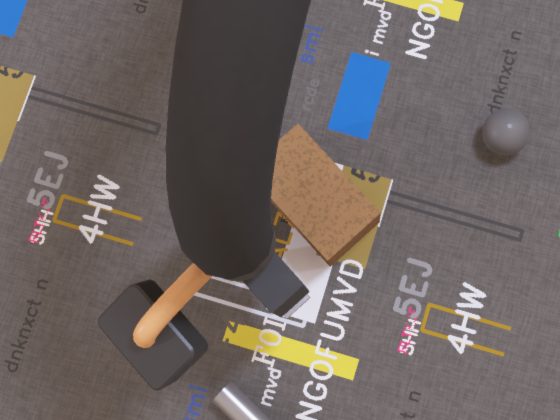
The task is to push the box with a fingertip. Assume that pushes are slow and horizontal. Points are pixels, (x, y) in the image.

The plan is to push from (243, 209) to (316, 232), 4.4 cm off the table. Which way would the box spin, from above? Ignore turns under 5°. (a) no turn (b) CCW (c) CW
b
